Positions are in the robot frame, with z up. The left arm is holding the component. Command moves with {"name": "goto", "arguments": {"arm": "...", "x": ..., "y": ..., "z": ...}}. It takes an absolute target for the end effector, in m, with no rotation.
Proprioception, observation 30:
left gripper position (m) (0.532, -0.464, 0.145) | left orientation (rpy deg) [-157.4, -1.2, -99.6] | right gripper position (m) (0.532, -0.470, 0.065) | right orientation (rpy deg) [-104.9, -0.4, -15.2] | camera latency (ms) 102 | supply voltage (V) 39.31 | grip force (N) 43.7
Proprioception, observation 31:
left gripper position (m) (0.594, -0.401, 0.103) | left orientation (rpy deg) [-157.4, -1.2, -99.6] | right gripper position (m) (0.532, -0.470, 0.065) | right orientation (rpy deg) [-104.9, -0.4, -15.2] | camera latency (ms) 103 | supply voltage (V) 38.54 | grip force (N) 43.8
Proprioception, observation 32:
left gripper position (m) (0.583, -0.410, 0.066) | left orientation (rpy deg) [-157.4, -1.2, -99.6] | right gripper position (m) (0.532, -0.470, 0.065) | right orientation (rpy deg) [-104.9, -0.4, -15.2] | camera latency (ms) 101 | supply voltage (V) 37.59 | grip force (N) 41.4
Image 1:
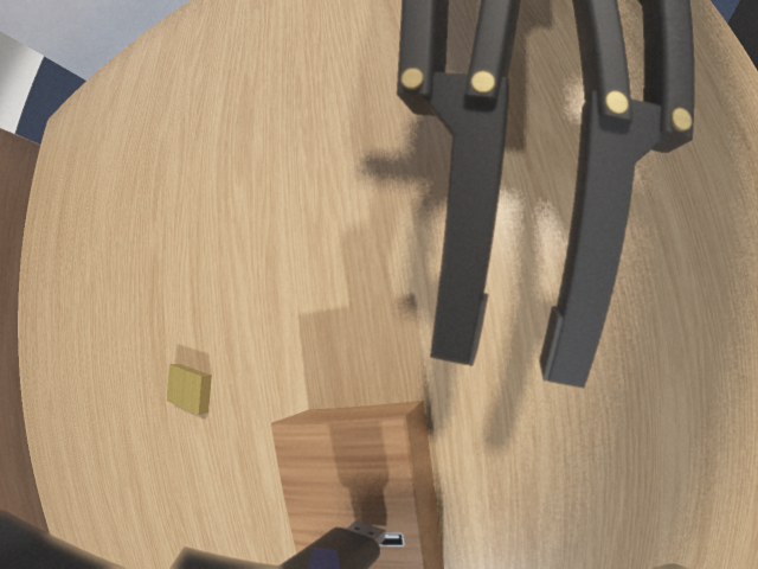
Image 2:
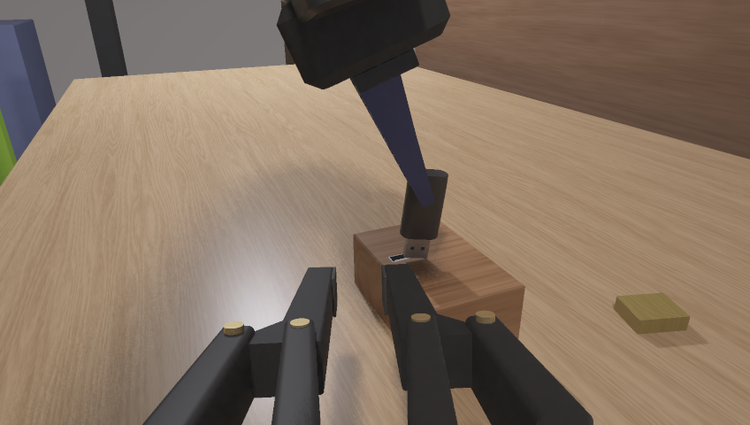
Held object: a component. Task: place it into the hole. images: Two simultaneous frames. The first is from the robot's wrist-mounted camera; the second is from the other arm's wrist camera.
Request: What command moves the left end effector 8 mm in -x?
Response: {"name": "goto", "arguments": {"arm": "left", "x": 0.575, "y": -0.410, "z": 0.066}}

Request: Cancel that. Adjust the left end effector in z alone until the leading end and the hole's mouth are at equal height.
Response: {"name": "goto", "arguments": {"arm": "left", "x": 0.583, "y": -0.410, "z": 0.064}}
